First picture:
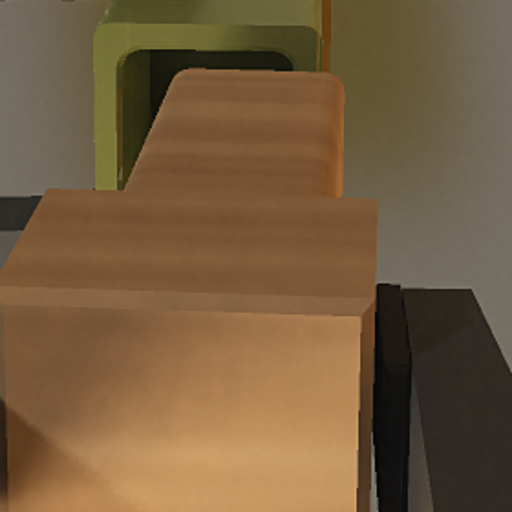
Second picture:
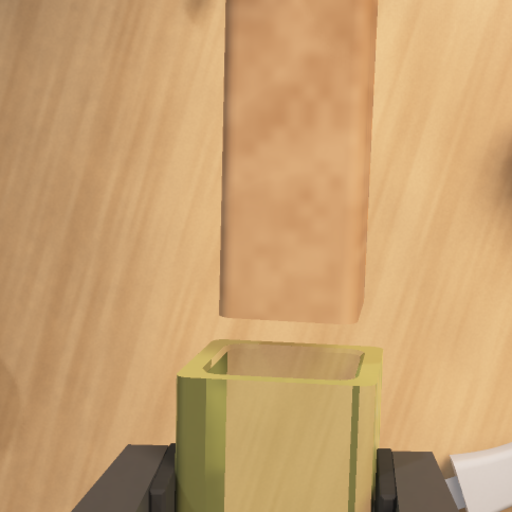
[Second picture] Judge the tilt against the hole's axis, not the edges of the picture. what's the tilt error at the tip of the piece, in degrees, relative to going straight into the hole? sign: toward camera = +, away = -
-2°

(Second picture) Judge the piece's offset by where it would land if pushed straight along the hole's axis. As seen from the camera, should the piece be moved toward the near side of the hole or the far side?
near

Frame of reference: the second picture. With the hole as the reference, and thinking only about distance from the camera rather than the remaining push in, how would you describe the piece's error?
Further from the camera than the target

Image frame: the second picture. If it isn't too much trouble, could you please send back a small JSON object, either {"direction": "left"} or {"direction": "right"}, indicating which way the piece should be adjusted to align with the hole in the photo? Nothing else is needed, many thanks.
{"direction": "left"}
